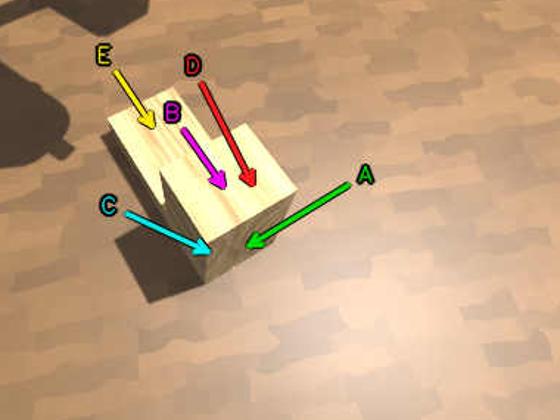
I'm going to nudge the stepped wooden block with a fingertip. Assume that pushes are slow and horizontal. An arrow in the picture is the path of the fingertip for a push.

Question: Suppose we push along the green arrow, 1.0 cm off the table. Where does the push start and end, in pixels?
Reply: From (348, 185) to (249, 245)

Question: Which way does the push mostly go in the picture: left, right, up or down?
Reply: left

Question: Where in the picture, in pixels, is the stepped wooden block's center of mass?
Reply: (204, 190)

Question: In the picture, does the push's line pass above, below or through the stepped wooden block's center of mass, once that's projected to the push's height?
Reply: Below it

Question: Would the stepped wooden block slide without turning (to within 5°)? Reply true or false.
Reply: false
